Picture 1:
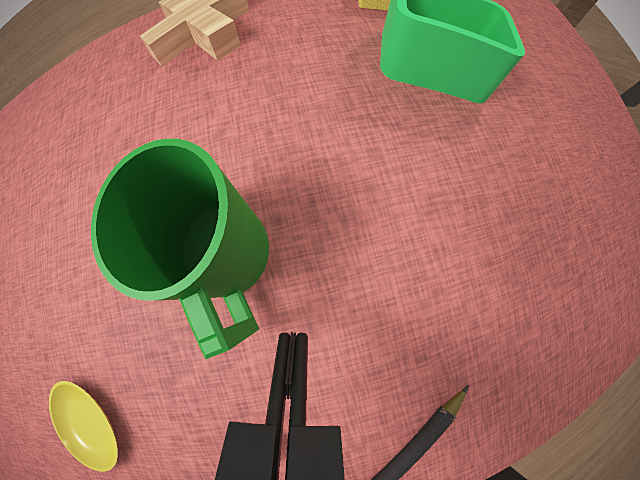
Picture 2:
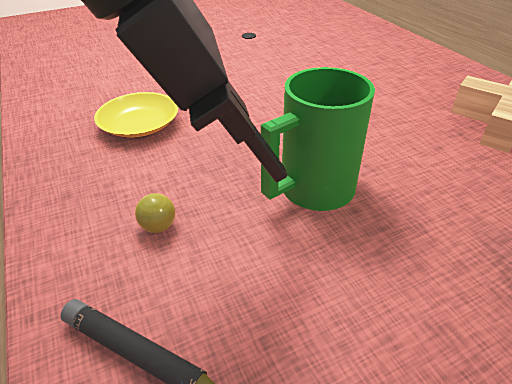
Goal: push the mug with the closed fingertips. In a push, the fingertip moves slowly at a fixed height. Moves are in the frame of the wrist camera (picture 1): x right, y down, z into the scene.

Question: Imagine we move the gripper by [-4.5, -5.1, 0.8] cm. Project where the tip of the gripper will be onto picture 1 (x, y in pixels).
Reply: [205, 230]

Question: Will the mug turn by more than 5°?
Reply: Yes

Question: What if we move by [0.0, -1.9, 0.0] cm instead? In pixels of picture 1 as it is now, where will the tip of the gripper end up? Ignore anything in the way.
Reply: [292, 300]

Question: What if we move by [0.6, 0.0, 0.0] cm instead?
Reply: [307, 340]
